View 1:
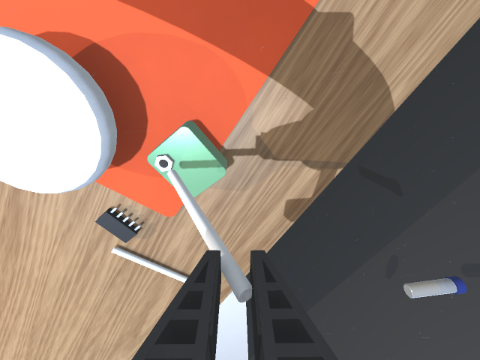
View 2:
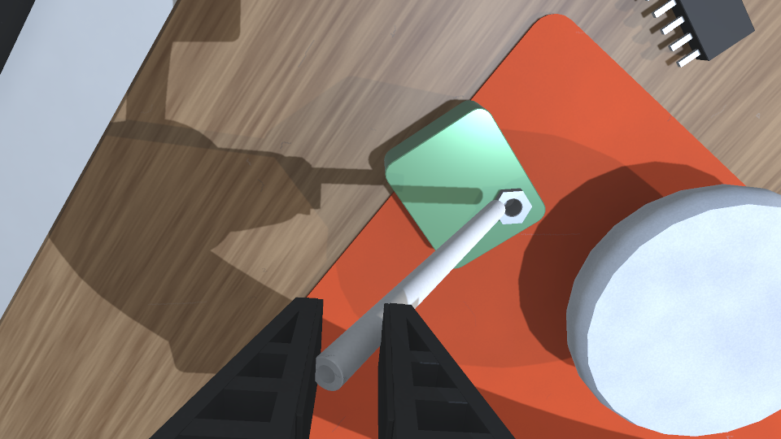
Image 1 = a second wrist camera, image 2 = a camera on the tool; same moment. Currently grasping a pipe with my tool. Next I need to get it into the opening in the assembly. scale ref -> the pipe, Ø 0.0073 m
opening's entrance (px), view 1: [163, 163]
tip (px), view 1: [172, 173]
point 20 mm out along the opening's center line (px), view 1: [155, 173]
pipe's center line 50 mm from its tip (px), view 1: [190, 203]
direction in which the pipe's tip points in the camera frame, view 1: [-0.48, -0.40, 0.78]
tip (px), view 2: [496, 209]
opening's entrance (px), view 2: [512, 207]
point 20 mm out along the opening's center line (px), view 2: [525, 224]
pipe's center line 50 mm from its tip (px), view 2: [453, 250]
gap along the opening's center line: 13.3 mm
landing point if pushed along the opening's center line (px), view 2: [489, 198]
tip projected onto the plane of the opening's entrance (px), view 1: [176, 167]

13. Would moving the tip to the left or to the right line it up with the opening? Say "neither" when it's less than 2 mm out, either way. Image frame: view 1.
left

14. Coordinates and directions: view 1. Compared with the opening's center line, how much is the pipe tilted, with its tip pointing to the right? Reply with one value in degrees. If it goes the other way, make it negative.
-27.6

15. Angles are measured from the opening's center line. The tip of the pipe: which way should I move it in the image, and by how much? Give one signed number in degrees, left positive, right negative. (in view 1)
-27.6°

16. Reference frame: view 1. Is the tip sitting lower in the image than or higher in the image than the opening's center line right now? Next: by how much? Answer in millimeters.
lower, 3.4 mm

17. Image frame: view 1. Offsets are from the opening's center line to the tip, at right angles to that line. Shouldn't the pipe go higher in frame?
Yes

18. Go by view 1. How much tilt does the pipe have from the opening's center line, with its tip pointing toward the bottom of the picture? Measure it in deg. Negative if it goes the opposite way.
-0.3

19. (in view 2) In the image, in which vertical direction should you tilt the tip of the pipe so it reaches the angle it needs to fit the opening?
Up

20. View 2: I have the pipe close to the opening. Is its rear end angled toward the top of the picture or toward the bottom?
Top
